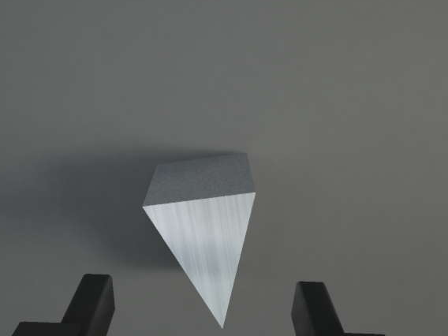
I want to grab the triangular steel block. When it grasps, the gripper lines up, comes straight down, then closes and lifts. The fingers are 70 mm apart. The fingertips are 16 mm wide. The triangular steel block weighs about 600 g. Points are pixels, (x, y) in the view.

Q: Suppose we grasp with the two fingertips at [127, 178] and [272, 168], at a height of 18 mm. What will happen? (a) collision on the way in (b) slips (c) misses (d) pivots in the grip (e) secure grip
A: e
